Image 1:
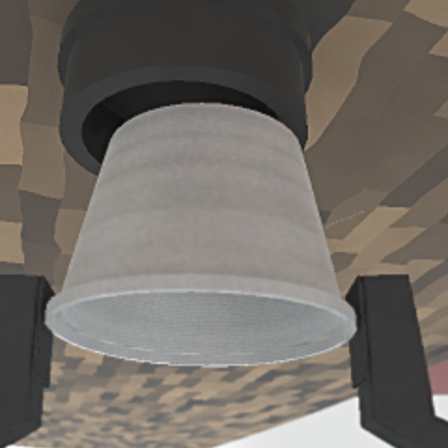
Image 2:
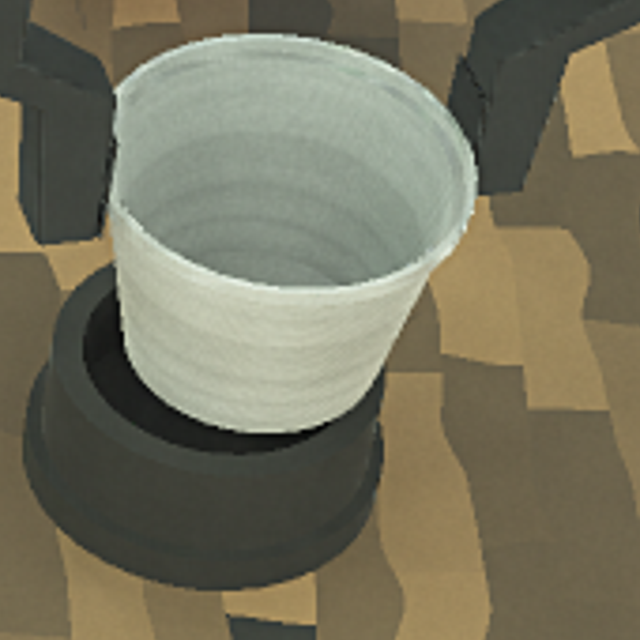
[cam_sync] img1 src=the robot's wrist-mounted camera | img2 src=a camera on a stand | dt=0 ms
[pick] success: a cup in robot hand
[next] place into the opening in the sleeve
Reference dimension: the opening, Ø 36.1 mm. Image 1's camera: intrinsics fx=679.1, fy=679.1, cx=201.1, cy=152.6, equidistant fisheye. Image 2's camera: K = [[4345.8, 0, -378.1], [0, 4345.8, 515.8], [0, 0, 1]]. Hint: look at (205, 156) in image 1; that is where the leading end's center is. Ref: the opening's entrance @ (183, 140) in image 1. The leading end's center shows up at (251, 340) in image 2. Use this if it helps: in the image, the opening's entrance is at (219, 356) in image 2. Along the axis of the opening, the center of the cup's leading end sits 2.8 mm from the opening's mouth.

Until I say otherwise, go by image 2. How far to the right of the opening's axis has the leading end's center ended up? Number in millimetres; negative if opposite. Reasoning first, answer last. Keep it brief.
Leading end at (251, 340), opening at (219, 356)
Gap along the axis ≈ 2.8 mm
Pushed straight in, it lands at (248, 356)
Its miss has a component of 28.6 px right
Scale that way ≈ 7.66 px/mm
Offset = 28.6 / 7.66 = 3.7 mm
=> 3.7
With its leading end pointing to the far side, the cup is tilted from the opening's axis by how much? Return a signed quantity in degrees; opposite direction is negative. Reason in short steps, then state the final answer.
If it were straight, the cup would be seen about 47° from end-on
It's seen about 46° from end-on
Its tail end leans 47 - 46 = 1° to the near side, so its leading end points to the far side
=> 1
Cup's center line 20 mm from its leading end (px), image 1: (202, 264)
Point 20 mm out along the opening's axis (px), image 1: (180, 246)
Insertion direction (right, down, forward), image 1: [0.01, -0.87, 0.50]
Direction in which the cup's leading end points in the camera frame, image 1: [0.03, -0.87, 0.49]
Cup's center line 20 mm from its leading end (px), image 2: (271, 230)
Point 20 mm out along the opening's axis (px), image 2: (240, 245)
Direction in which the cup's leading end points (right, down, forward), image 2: [-0.02, 0.68, 0.73]
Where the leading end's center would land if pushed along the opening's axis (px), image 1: (205, 142)
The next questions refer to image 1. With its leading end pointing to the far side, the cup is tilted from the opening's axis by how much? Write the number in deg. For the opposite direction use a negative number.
-1
